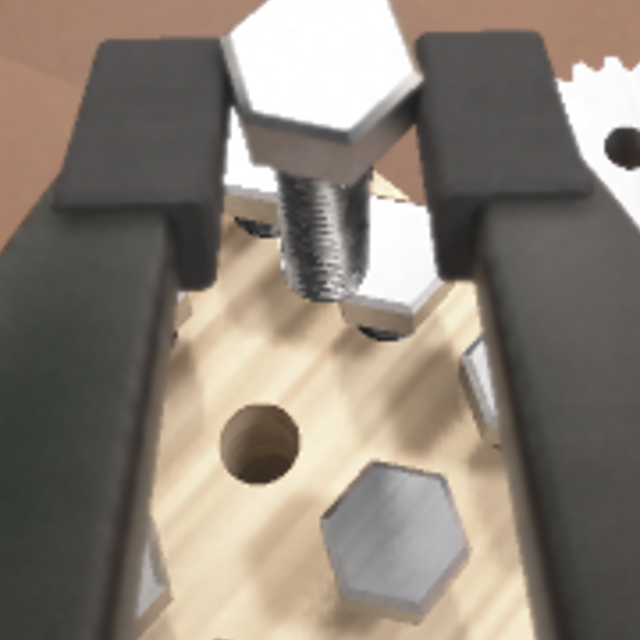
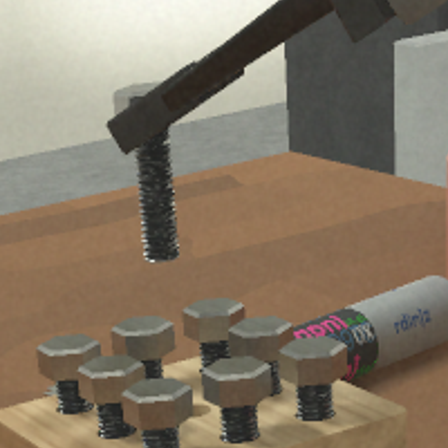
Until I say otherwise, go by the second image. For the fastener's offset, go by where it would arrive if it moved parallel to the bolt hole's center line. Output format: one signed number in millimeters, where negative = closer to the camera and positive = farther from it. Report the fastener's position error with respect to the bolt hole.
9.5
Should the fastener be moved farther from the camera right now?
No
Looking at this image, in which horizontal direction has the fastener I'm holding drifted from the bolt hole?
To the left.
